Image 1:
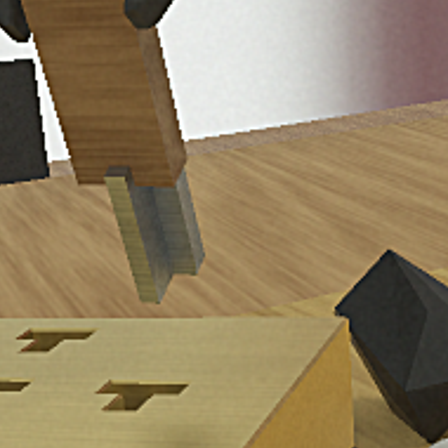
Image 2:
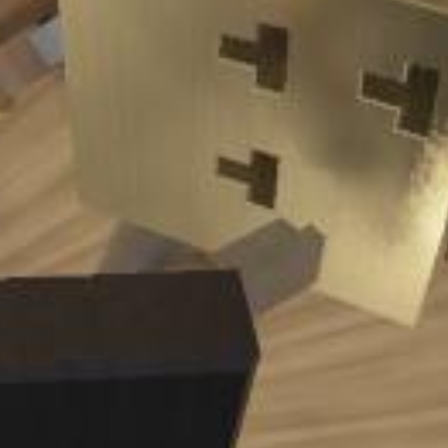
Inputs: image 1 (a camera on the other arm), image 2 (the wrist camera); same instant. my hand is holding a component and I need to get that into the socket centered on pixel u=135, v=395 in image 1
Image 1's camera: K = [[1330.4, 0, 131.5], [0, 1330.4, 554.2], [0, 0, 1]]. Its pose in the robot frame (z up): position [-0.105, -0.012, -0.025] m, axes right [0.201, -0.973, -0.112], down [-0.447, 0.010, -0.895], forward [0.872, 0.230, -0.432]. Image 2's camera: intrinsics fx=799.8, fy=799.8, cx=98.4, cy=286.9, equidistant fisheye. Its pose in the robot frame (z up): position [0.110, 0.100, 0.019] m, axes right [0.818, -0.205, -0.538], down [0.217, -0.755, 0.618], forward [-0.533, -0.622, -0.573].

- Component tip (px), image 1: (161, 280)
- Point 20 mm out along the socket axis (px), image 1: (117, 242)
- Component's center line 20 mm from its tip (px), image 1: (128, 157)
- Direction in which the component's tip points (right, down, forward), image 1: [0.22, 0.61, 0.76]
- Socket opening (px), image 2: (244, 175)
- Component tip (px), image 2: (301, 240)
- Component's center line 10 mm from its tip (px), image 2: (251, 268)
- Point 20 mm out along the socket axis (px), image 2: (189, 245)
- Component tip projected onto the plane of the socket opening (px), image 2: (326, 200)
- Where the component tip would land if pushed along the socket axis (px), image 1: (170, 358)
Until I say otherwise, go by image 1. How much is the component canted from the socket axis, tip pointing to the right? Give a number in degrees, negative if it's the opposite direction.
8
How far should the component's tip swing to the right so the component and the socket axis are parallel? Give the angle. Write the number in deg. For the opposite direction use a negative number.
-8
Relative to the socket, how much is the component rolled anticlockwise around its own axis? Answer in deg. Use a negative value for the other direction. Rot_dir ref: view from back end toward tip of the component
-3
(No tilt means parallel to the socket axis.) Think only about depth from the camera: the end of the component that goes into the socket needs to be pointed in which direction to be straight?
Toward the camera
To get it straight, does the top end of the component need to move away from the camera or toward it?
Away
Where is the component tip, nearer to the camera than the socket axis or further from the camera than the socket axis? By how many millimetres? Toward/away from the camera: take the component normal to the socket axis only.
Further, 13.8 mm
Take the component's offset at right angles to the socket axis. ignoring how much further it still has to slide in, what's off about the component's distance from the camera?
it's too far
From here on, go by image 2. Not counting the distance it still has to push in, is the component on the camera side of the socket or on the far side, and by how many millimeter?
On the camera side, 6.1 mm.
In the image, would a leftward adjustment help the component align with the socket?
Yes
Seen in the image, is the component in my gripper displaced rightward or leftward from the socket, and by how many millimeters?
Rightward, 13.4 mm
